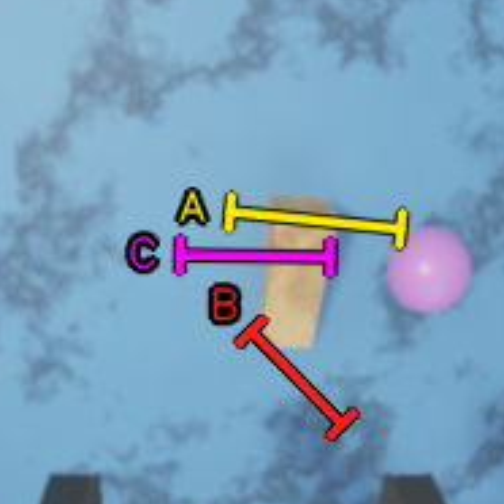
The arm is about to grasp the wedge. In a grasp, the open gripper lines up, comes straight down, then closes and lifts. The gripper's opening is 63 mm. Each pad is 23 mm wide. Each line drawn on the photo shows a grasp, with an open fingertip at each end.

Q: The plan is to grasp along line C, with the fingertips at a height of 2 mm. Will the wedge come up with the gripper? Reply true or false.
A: true
